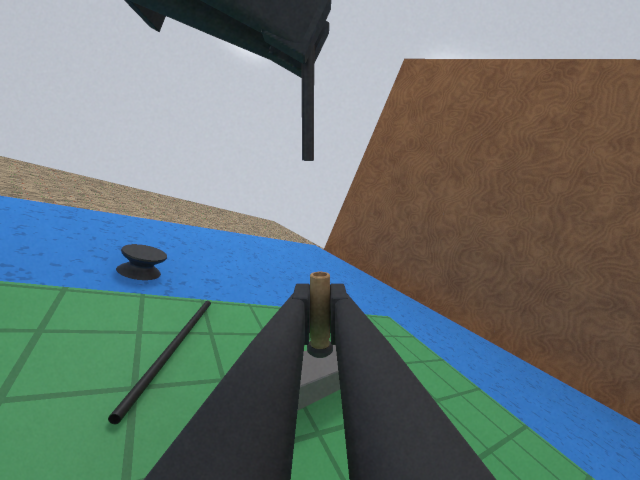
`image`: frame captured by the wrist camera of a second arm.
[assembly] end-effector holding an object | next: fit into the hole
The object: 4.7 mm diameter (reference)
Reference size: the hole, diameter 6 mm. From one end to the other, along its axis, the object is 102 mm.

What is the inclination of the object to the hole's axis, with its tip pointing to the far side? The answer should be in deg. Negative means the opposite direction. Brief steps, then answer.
Tip at (307, 160)
30 mm back along its center line: (307, 74)
If it were straight, that would be at (307, 76)
The difference has a component of 3.1 px to the near side
At about 1.26 px/mm, that's 3.1 / 1.26 = 2.5 mm
Its back end leans asin(2.5 / 30) = 5° that way, so its tip points to the far side
Answer: 5

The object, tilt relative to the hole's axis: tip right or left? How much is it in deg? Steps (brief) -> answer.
Tip at (307, 160)
30 mm back along its center line: (307, 74)
If it were straight, that would be at (307, 76)
The difference has a component of 0.8 px right
At about 2.73 px/mm, that's 0.8 / 2.73 = 0.3 mm
Its back end leans asin(0.3 / 30) = 1° that way, so its tip points left
Answer: 1° left

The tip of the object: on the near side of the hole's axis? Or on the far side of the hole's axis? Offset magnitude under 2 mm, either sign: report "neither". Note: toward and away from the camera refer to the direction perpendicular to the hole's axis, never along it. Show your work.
Tip at (307, 160), hole at (320, 274)
Gap along the axis ≈ 45.5 mm
Pushed straight in, it lands at (308, 272)
Its miss has a component of 2.4 px to the far side
Scale that way ≈ 0.73 px/mm
Offset = 2.4 / 0.73 = 3.3 mm
Answer: Far side

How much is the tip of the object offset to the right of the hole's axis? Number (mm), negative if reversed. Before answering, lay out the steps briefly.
Tip at (307, 160), hole at (320, 274)
Gap along the axis ≈ 45.5 mm
Pushed straight in, it lands at (308, 272)
Its miss has a component of 11.2 px left
Scale that way ≈ 2.4 px/mm
Offset = 11.2 / 2.4 = 4.7 mm
Answer: -4.7

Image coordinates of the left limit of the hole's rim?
(312, 274)

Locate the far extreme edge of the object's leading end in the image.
(308, 160)

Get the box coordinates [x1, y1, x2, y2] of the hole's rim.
[312, 272, 327, 276]

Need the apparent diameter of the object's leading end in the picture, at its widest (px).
12

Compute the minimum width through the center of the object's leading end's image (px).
1

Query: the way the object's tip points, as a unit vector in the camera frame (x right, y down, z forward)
[-0.01, 0.97, 0.25]

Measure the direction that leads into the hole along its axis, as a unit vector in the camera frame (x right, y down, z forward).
[0.00, 0.98, 0.18]

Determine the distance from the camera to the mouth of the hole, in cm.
10.6 cm

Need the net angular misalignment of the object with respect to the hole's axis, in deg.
5
